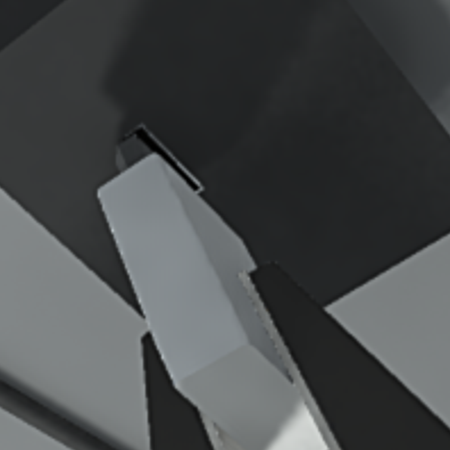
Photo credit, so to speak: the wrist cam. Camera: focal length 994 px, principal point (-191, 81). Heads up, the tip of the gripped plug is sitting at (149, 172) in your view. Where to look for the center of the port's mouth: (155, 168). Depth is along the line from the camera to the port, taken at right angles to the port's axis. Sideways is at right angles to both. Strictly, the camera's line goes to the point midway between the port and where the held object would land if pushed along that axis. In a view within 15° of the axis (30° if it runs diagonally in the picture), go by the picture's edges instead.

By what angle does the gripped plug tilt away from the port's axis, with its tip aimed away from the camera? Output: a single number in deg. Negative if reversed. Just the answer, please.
-0.6
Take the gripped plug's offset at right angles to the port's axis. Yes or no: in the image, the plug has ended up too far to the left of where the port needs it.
Yes
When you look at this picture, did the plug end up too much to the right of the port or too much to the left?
left
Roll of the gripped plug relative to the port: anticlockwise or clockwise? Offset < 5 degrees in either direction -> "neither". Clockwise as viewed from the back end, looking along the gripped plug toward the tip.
neither
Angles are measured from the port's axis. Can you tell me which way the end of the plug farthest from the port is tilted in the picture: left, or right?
Left
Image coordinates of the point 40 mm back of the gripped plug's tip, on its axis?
(262, 411)
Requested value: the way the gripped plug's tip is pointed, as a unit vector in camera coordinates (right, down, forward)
[0.00, -0.54, 0.84]
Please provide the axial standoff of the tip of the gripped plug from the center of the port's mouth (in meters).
0.002 m
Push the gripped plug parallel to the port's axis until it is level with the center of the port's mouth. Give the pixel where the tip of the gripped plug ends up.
(145, 164)
